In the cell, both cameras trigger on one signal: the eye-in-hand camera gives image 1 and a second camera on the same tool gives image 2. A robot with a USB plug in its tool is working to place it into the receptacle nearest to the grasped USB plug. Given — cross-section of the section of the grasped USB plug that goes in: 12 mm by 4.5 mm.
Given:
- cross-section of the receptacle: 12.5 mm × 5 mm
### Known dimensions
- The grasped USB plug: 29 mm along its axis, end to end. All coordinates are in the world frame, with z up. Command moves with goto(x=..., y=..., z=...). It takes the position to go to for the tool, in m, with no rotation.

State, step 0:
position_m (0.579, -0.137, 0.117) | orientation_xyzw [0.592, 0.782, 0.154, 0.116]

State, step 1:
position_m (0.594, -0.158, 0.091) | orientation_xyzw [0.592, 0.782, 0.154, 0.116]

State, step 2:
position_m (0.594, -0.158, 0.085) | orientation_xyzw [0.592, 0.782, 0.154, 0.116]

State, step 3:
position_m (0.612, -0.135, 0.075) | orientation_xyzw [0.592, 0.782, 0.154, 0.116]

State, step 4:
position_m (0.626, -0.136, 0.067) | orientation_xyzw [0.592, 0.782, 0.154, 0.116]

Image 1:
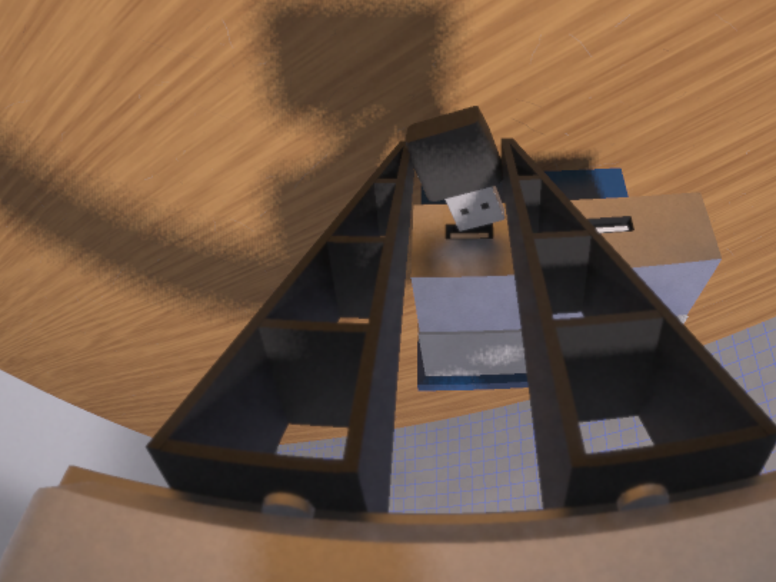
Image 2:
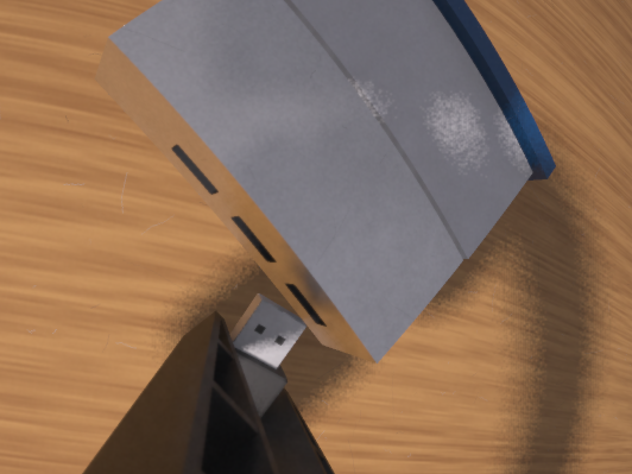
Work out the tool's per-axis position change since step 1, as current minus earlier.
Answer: (0.032, 0.022, -0.024)
